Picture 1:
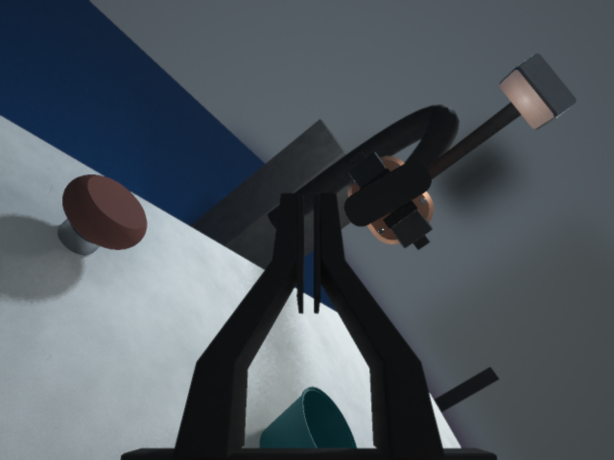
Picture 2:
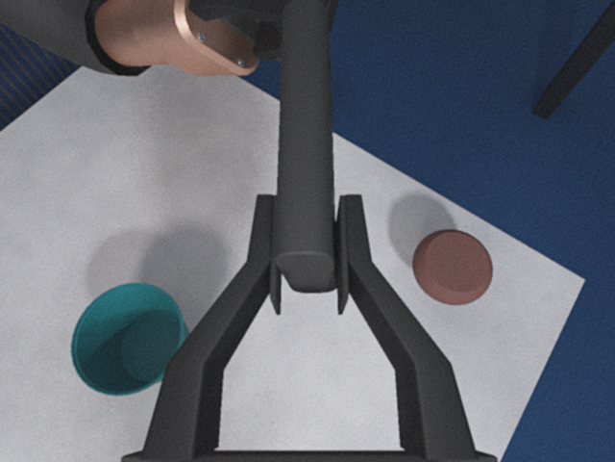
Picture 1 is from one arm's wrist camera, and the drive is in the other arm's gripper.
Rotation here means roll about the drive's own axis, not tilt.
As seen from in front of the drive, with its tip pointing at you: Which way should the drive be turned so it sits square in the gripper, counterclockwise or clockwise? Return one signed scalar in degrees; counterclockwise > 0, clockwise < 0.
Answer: 6

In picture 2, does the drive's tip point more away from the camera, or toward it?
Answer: Away
